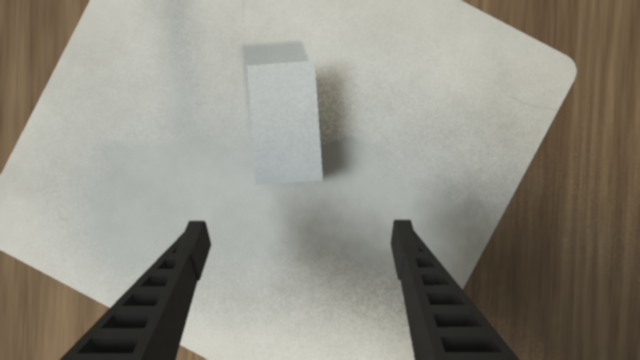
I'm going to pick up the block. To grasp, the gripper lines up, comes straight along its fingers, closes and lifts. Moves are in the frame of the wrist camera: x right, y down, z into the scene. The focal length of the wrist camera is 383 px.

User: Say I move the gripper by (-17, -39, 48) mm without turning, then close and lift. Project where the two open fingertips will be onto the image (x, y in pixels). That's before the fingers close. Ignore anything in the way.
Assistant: (202, 148) and (343, 146)

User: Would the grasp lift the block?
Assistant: Yes.

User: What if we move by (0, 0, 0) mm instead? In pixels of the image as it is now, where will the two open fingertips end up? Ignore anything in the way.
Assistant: (210, 233) and (392, 231)

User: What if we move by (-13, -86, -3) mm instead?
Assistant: (176, 24) and (362, 22)

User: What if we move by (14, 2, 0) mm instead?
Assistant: (242, 237) and (424, 236)

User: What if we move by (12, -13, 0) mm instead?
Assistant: (238, 201) and (421, 199)

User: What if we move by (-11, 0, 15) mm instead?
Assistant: (194, 228) and (360, 227)

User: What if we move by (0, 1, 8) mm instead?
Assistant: (214, 233) and (388, 232)

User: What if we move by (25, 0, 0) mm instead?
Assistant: (268, 233) and (451, 232)

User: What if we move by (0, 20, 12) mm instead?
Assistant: (216, 273) and (386, 272)
